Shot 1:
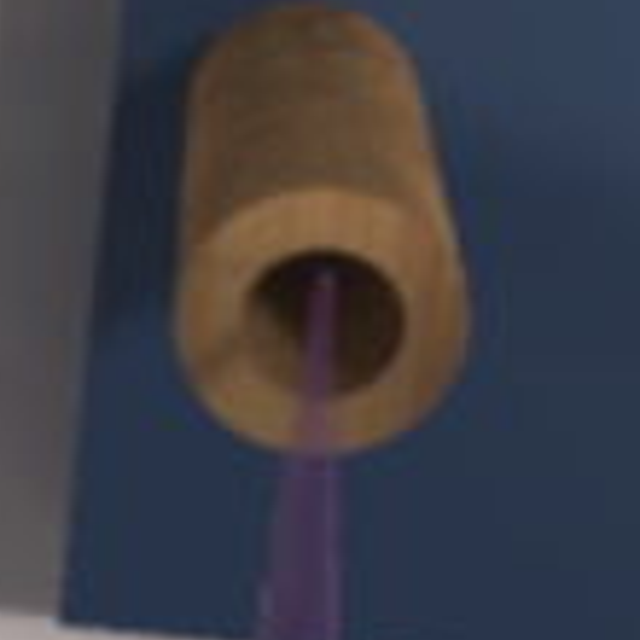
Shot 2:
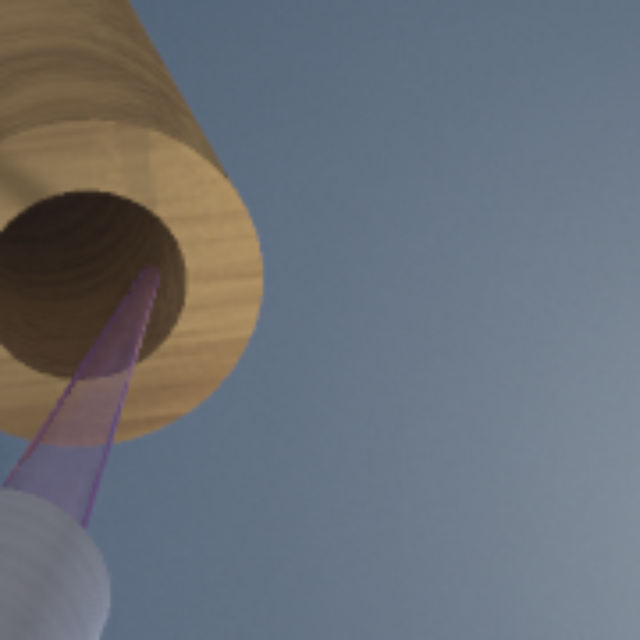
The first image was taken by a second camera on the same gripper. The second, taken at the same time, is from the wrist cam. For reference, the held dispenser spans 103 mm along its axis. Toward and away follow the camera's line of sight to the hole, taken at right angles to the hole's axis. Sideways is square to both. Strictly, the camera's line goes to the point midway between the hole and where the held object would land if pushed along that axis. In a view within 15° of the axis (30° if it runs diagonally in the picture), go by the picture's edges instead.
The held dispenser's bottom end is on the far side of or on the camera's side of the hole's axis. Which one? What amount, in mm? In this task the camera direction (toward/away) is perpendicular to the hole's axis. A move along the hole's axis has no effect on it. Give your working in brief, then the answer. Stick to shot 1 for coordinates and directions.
Shot 1: tip at (323, 275), hole at (321, 325)
Shot 2: tip at (151, 273), hole at (83, 286)
Let g be the gap along the axis, d the offset away from shot 1's camera, and s the offset to the right in shot 1
s ≈ 0.4 mm
In shot 1 it looks -3.6 mm out along the axis: 0.43 g + 0.9 d = -3.6
In shot 2 it looks 4.2 mm across the axis (right is positive): -1.0 d - 0.03 s = 4.2
Solving: g = 0.4 mm, d = -4.2 mm
So: 4.2 mm to the camera's side
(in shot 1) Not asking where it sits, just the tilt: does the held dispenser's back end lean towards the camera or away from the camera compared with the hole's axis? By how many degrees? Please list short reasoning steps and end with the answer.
If it were straight, the held dispenser would be seen about 24° from end-on
It's seen about 45° from end-on
Its back end leans 45 - 24 = 21° away from the camera, so its tip points towards the camera
So: 21 degrees away
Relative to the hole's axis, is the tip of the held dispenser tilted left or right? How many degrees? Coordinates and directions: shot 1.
6 degrees right
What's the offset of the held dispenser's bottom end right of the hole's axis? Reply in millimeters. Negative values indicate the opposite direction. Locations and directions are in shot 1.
0.4
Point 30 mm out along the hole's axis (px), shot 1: (339, 533)
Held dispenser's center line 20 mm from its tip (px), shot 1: (308, 485)
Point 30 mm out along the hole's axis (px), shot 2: (182, 538)
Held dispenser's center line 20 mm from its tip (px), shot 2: (83, 421)
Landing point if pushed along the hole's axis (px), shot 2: (150, 270)
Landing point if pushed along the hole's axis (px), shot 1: (323, 274)
